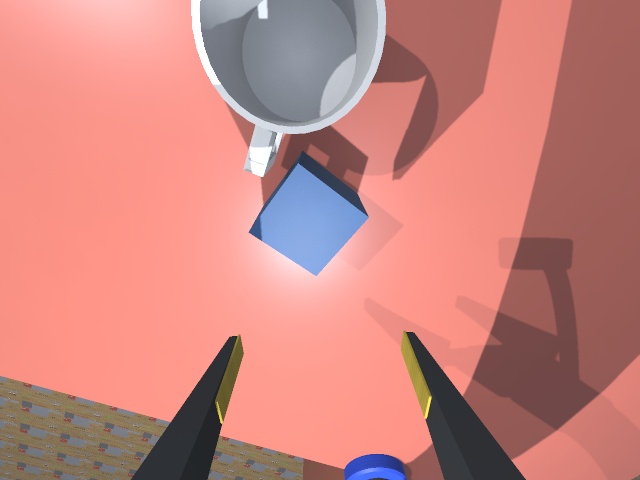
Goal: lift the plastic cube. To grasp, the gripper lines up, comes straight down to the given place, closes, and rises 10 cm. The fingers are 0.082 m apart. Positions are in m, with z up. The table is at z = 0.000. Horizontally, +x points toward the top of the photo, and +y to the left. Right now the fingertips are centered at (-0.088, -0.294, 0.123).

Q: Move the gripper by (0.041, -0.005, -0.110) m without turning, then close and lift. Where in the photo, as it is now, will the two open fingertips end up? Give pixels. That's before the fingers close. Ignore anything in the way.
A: (275, 202) and (377, 200)

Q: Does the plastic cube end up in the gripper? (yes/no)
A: no
